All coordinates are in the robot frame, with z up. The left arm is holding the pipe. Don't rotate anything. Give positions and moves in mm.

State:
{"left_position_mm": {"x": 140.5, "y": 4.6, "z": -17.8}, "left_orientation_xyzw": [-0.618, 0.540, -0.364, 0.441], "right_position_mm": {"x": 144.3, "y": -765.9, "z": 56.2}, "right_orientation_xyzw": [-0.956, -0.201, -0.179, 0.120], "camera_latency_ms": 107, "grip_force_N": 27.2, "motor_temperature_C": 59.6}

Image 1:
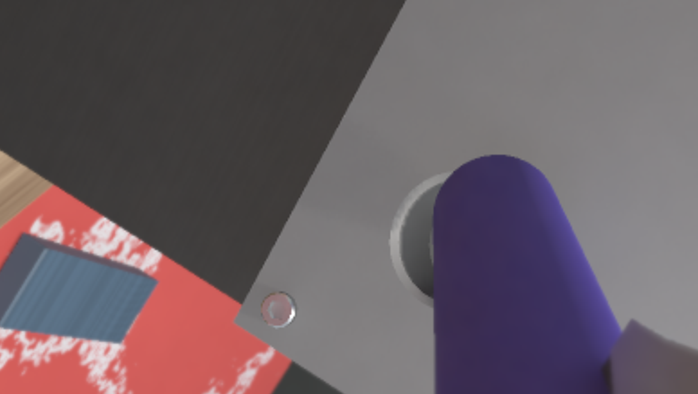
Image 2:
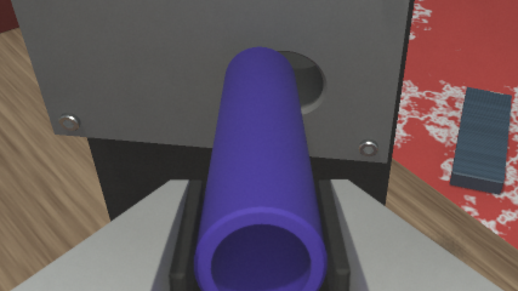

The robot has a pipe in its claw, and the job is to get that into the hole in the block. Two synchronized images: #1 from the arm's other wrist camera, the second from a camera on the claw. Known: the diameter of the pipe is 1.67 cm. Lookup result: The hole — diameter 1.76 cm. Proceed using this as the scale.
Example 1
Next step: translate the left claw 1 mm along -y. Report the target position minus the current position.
{"x": 0.0, "y": -1.0, "z": 0.0}
